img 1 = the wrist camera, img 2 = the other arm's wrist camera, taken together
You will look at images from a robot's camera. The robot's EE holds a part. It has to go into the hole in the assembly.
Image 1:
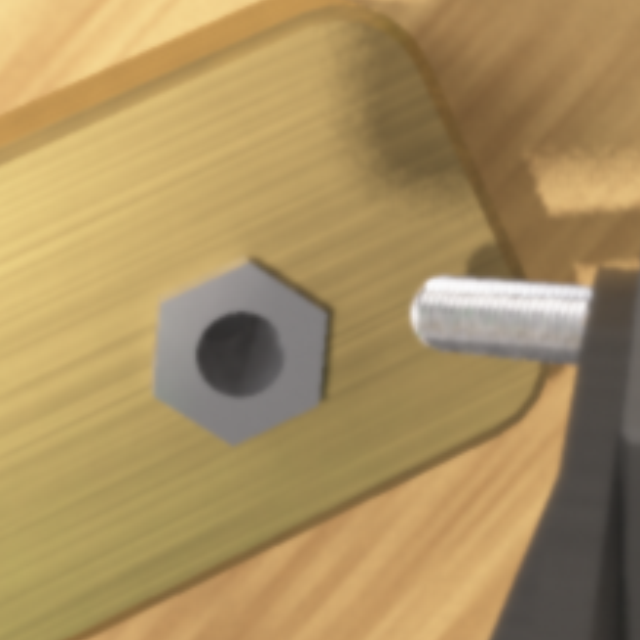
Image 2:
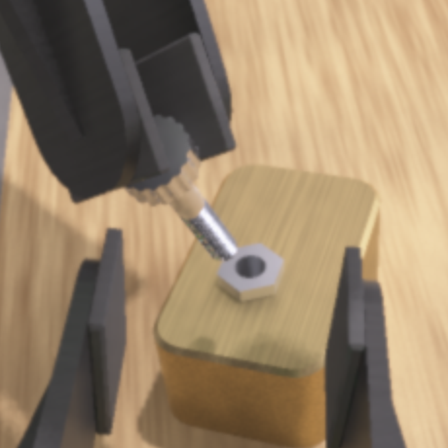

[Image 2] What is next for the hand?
Tilt the part's back end 13° to the right and 21° away from the viewer, pivoting on its tip. Shift the part 4.4 mm to the right and 12.0 mm away from the viewer. Then guide it straight in.
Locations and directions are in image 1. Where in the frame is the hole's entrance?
x=240, y=354
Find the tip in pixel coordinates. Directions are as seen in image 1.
x=441, y=313
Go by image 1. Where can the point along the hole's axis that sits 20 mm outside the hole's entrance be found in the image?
x=268, y=414
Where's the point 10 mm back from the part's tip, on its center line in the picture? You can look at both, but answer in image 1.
x=530, y=321
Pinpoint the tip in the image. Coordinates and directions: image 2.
x=223, y=249
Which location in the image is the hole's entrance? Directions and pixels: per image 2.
x=250, y=266
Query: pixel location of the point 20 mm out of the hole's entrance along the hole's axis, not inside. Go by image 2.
x=242, y=189
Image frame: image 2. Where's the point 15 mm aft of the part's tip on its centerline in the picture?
x=197, y=214
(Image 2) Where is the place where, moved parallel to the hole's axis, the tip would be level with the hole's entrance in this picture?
x=232, y=315
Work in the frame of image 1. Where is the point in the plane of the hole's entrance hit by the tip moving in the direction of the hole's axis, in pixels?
x=401, y=270
